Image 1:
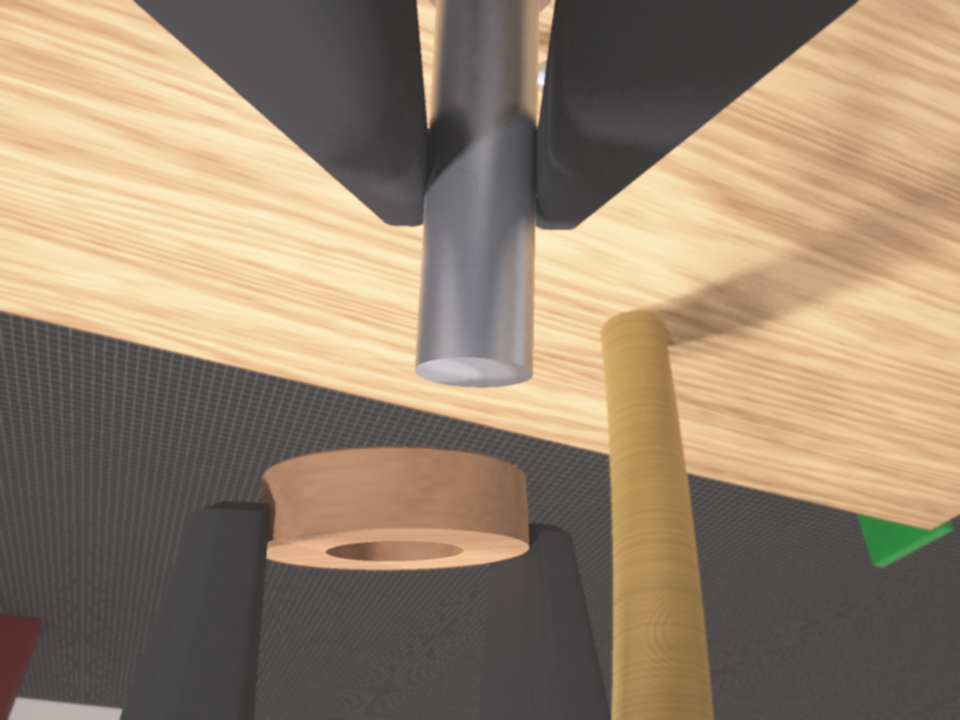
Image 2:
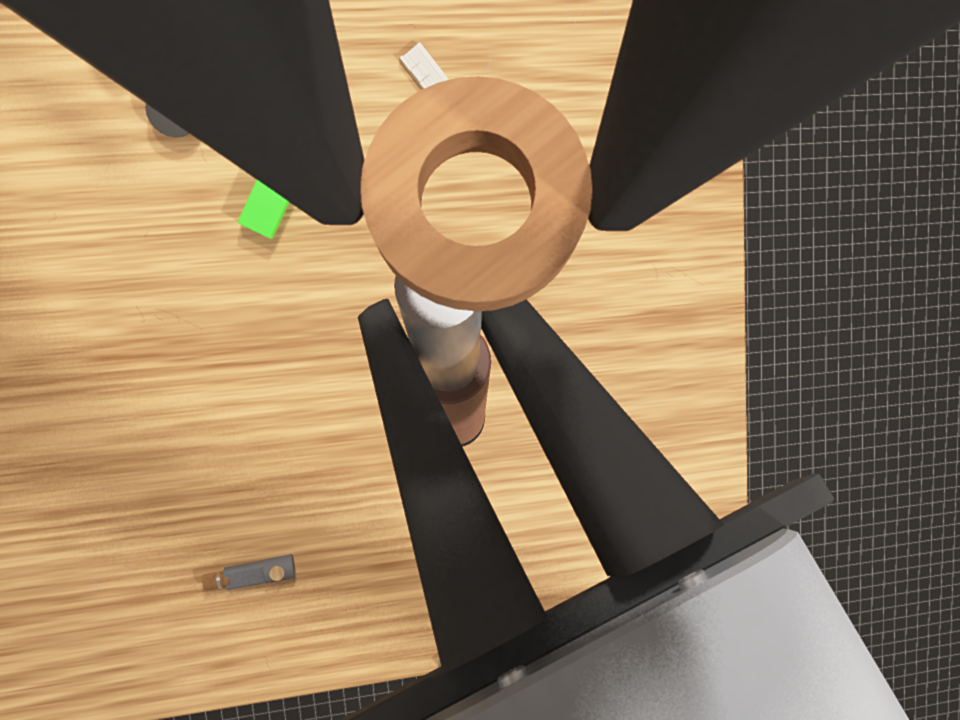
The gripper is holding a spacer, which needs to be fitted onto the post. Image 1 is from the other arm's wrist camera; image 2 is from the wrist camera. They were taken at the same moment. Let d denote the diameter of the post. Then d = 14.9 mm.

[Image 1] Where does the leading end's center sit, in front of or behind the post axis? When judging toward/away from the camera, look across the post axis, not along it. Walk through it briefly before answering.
Image 1: leading end at (396, 480), post at (473, 373)
Image 2: leading end at (476, 205), post at (438, 285)
Let g be the gap along the axis, d the offset away from image 1's camera, and s the offset to the right in image 1
s ≈ -9.1 mm
In image 1 it looks 13.9 mm out along the axis: 0.97 g + 0.25 d + 0.01 s = 13.9
In image 2 it looks 11.3 mm out along the axis: 0.31 g + 0.91 d - 0.26 s = 11.3
Solving: g = 13.0 mm, d = 5.4 mm
Answer: Behind
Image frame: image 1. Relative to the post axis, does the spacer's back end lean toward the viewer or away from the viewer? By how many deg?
6° toward
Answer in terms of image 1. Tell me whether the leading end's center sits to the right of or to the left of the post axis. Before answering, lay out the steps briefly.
Leading end at (396, 480), post at (473, 373)
Gap along the axis ≈ 13.1 mm
Pushed straight on, it lands at (402, 380)
Its miss has a component of 70.8 px to the left
Scale that way ≈ 7.81 px/mm
Offset = 70.8 / 7.81 = 9.1 mm
Answer: Left
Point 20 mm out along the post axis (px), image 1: (467, 536)
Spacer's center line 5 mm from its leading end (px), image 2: (476, 195)
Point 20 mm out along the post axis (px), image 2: (433, 241)
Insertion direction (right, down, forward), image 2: [-0.02, 0.21, 0.98]
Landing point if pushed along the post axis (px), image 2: (475, 237)
